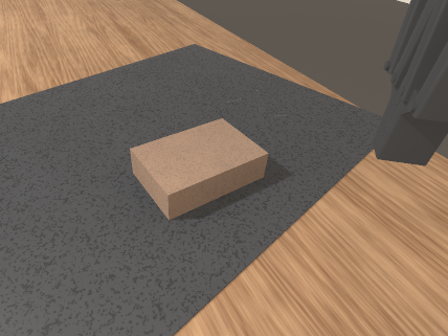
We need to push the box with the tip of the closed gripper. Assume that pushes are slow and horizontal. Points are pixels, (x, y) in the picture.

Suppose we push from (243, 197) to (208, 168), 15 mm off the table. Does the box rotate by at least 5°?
No.
